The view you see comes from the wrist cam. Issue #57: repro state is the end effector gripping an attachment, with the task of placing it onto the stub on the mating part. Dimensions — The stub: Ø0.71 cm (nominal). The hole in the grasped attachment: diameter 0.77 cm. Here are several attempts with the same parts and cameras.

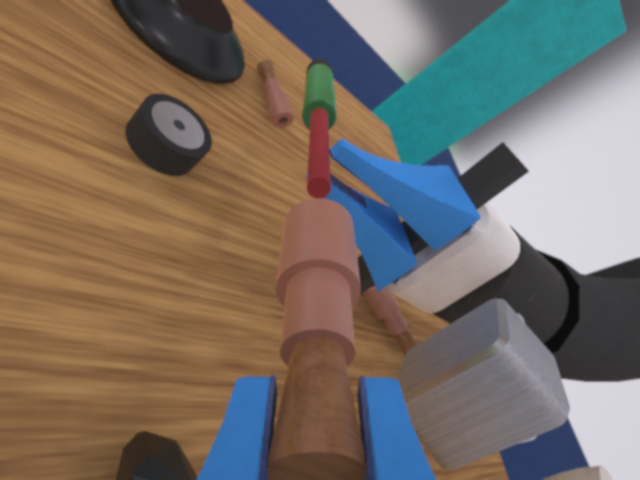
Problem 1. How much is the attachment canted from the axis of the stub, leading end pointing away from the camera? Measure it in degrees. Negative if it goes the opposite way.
0

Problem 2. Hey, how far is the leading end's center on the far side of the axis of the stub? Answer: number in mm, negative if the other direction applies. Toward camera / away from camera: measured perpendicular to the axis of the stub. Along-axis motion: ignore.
0
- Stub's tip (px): (318, 188)

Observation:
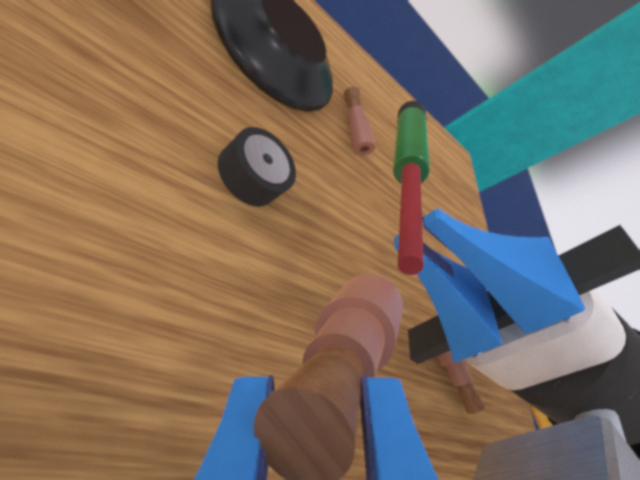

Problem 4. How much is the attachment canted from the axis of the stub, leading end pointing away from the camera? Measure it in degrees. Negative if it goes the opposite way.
28

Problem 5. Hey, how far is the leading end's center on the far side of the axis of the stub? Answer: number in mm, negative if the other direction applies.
5
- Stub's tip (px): (410, 265)

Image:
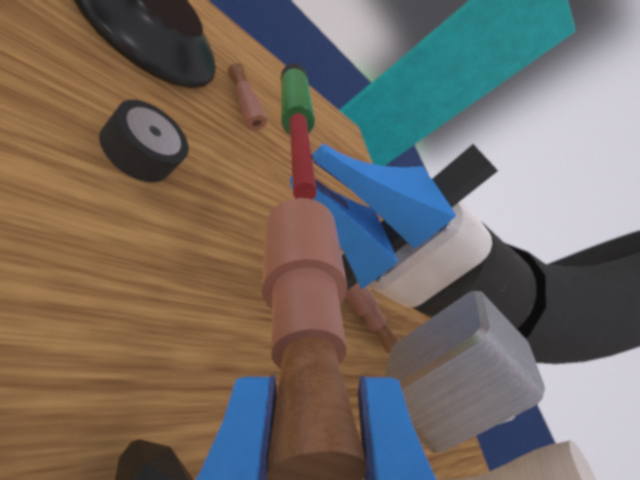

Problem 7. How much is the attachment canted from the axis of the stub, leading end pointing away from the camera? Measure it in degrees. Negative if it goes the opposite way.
0

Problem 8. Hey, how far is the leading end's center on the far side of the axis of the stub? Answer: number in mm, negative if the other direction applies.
-4
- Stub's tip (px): (304, 192)

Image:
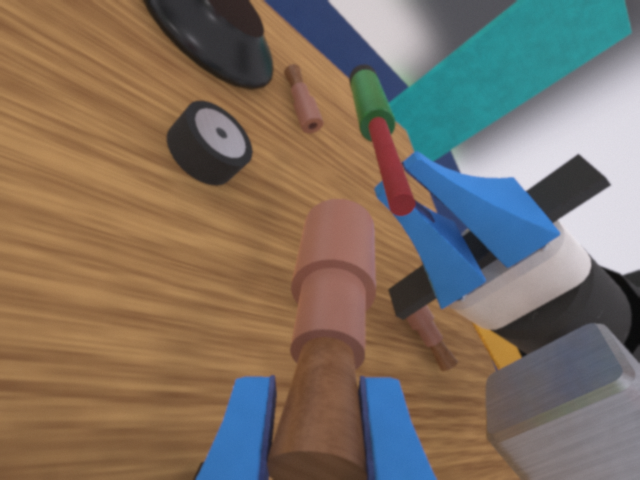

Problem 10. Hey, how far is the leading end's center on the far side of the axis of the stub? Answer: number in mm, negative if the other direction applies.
-4
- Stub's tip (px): (402, 205)

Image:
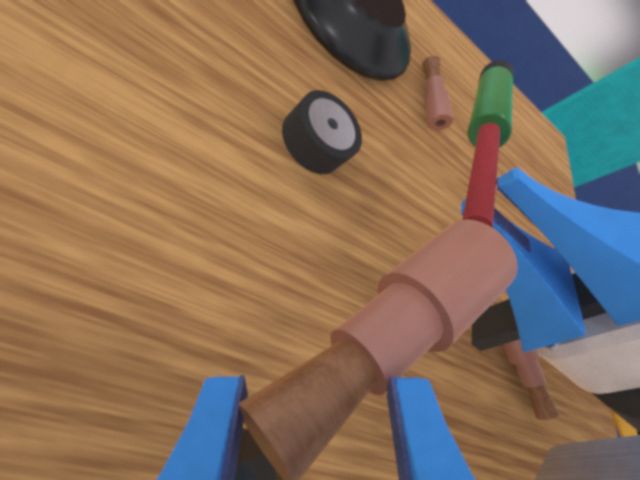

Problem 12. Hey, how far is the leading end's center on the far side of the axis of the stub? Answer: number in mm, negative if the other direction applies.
-1
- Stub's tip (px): (476, 227)

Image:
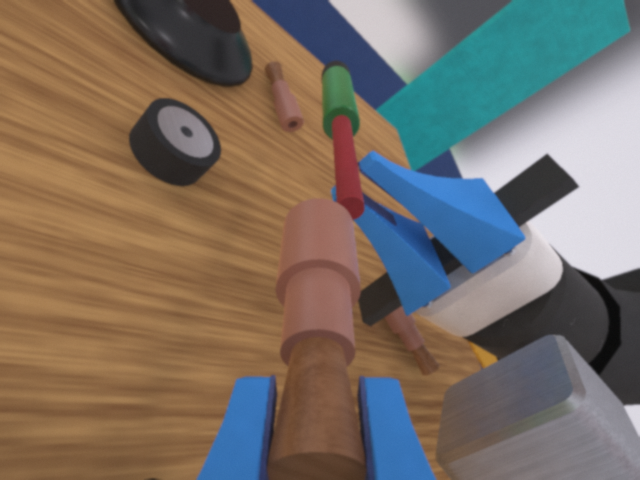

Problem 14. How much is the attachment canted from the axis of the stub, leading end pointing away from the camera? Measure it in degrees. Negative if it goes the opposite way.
0

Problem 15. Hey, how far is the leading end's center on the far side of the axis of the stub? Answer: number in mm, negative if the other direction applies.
2
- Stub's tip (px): (350, 208)

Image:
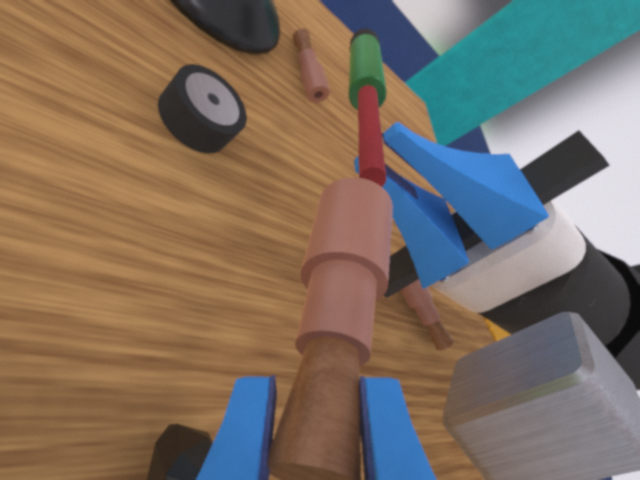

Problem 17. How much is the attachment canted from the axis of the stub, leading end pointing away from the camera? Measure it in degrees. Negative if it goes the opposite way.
-5
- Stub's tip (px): (372, 179)

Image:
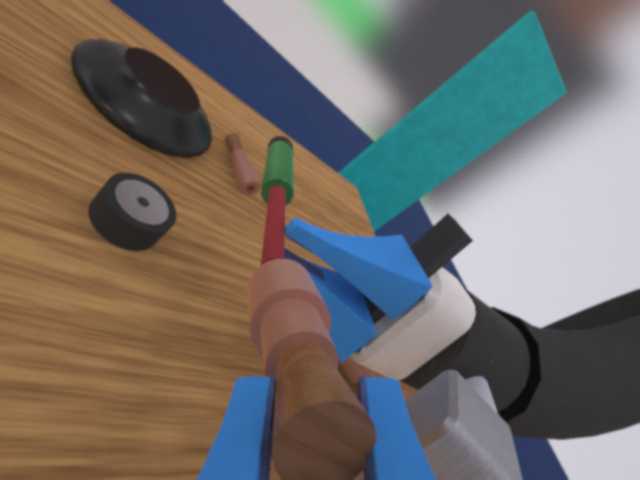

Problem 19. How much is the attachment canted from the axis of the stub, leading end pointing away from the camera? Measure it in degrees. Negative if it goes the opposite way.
16

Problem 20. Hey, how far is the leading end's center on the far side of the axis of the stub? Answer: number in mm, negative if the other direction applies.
-2
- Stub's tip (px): (272, 268)
